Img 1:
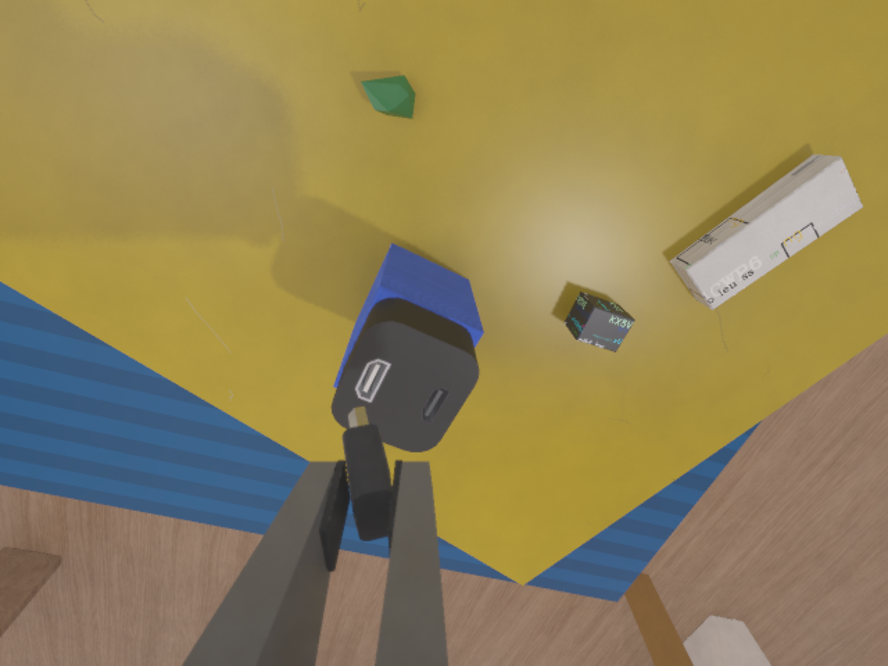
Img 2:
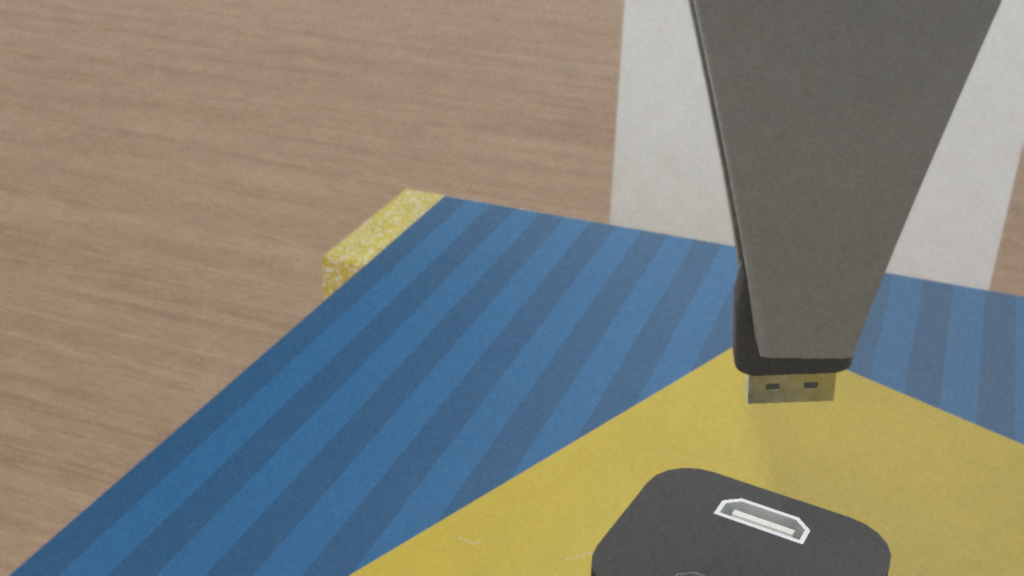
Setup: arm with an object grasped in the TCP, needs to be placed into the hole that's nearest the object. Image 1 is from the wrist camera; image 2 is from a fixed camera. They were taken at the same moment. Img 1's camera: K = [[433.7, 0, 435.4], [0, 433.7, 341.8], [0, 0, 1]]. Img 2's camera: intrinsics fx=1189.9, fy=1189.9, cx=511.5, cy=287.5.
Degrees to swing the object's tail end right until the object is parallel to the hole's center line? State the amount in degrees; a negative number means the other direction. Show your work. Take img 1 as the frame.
Tip at x=358, y=426
20 mm back along its center line: x=369, y=485
If it were straight, that would be at x=345, y=481
The difference has a component of 24.2 px right
At about 4.38 px/mm, that's 24.2 / 4.38 = 5.5 mm
Its tail end leans asin(5.5 / 20) = 16° that way, so its tip points left
Answer: -16

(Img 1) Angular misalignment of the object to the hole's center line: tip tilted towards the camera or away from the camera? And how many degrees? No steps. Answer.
Towards, 3 degrees

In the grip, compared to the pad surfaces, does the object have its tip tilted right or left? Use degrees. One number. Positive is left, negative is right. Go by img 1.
16

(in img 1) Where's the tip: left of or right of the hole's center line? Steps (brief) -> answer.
Tip at x=358, y=426, hole at x=371, y=379
Gap along the axis ≈ 25.8 mm
Pushed straight in, it lands at x=369, y=376
Its miss has a component of 2.6 px left
Scale that way ≈ 3.13 px/mm
Offset = 2.6 / 3.13 = 0.8 mm
Answer: Left

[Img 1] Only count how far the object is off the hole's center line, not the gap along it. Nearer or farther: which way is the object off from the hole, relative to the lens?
Nearer

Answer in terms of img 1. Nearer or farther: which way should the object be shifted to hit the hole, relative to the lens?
Farther

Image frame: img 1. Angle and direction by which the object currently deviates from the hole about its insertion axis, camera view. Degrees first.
27° counterclockwise

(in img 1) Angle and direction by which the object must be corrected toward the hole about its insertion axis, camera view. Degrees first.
27° clockwise

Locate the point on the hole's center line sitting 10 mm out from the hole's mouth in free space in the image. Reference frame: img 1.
x=367, y=397

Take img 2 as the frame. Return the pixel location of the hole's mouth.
x=763, y=518

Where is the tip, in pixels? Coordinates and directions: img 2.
x=788, y=393

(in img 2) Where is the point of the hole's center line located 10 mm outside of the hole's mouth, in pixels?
x=770, y=472

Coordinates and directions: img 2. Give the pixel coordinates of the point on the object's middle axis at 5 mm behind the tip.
x=790, y=372

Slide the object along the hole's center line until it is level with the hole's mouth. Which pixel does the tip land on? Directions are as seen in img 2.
x=769, y=516
